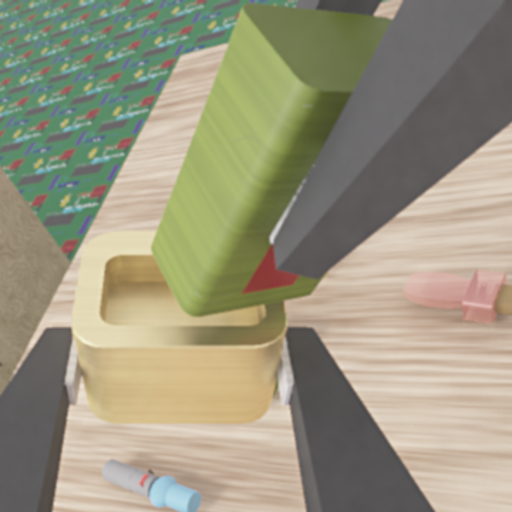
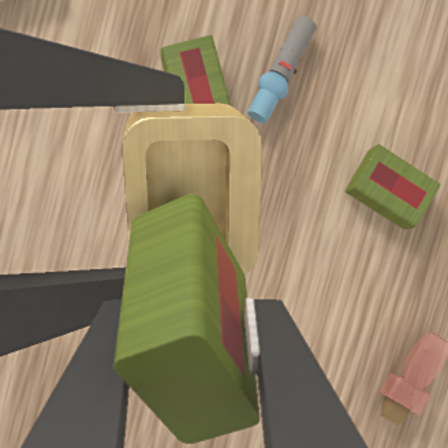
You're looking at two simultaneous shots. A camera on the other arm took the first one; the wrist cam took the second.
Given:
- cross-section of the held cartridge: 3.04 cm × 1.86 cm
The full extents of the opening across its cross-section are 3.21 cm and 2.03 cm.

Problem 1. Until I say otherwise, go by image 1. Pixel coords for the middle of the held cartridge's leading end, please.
[234, 268]

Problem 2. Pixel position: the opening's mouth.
[182, 288]

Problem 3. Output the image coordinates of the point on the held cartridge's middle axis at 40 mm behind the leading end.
[339, 82]

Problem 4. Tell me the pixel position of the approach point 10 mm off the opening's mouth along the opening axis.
[182, 249]

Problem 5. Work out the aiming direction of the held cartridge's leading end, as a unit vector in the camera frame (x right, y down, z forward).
[-0.30, 0.56, 0.77]

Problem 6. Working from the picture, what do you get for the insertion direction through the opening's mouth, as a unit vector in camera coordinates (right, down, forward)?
[0.00, 0.65, 0.76]

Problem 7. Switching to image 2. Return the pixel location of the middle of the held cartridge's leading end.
[190, 252]

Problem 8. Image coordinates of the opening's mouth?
[189, 207]

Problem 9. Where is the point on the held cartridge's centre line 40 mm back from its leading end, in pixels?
[191, 375]

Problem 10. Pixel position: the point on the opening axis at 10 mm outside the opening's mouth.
[191, 218]

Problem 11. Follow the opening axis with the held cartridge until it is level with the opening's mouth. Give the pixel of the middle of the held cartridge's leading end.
[189, 245]

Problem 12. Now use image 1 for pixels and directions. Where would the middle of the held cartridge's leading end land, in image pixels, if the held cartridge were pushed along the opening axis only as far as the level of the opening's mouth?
[232, 288]

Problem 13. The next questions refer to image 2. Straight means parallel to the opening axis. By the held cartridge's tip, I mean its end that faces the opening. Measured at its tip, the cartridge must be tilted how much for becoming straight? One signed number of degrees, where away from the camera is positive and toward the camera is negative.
+16°

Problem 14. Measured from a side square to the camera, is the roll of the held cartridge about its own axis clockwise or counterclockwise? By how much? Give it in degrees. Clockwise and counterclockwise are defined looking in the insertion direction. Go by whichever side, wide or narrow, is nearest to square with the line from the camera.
Counterclockwise, 26 degrees

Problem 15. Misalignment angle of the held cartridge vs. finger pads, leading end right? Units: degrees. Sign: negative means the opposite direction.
0

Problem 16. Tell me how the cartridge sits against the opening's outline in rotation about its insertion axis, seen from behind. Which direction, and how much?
Counterclockwise, 26 degrees

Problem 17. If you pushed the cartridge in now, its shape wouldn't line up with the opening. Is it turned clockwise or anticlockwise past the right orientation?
It's turned anticlockwise past it.

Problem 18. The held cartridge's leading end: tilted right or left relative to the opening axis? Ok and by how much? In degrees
Right, 7 degrees

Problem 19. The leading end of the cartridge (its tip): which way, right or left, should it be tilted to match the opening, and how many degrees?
Left, 7°

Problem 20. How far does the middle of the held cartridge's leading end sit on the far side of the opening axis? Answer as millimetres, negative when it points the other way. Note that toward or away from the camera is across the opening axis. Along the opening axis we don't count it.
9.9

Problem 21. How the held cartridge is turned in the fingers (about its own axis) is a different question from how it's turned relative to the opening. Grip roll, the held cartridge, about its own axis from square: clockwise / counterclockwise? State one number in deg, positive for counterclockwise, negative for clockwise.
26
